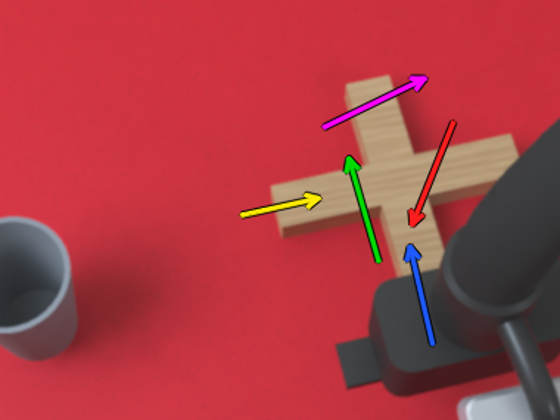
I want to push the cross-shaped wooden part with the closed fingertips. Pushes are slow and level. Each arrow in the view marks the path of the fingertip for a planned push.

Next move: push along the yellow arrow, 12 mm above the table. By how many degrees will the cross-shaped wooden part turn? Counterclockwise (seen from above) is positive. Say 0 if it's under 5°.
0
